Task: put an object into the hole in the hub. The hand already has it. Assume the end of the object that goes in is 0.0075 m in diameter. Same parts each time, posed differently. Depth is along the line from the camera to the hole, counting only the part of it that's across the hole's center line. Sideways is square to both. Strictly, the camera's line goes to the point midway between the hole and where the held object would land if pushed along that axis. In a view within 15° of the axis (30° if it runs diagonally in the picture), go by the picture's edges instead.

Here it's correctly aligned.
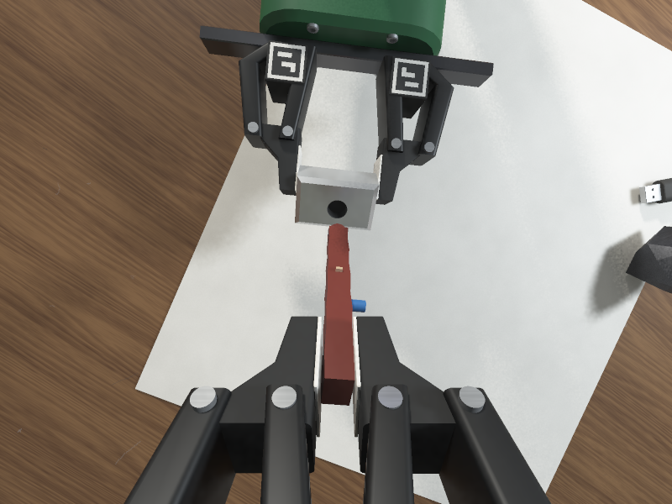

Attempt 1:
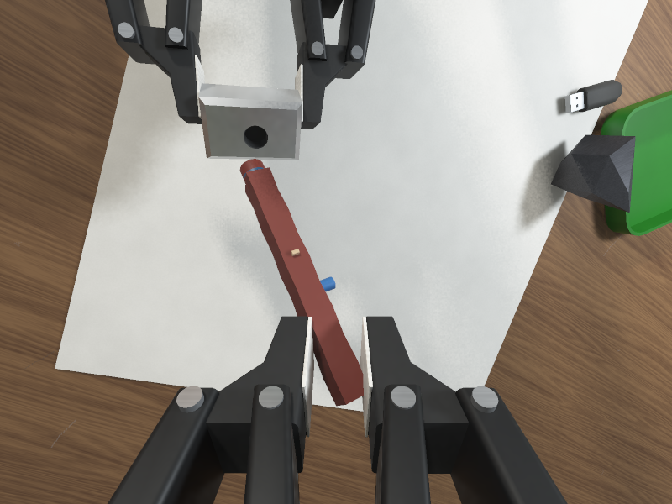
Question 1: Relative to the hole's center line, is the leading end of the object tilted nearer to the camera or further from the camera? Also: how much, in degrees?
nearer, 24°
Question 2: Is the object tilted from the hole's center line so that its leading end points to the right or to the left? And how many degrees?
left, 17°
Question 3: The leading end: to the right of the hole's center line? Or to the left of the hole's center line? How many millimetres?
left, 2 mm
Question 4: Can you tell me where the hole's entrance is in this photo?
[255, 137]
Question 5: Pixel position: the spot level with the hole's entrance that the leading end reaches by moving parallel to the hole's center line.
[249, 128]
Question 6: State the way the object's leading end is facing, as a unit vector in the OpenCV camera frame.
[-0.42, -0.86, 0.30]

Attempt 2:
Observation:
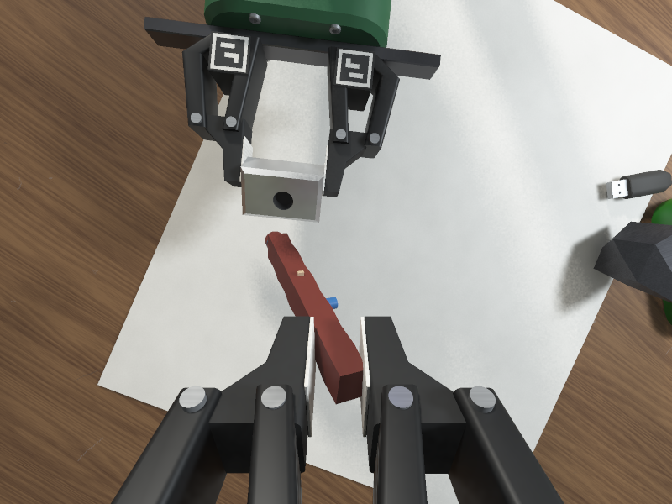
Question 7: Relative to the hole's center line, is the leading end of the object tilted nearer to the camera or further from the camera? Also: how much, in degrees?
further, 9°
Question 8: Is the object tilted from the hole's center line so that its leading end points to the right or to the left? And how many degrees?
left, 21°
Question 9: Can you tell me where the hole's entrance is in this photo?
[283, 200]
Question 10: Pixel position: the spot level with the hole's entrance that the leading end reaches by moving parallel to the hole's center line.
[282, 210]
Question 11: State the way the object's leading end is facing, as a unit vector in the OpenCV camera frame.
[-0.38, -0.49, 0.79]
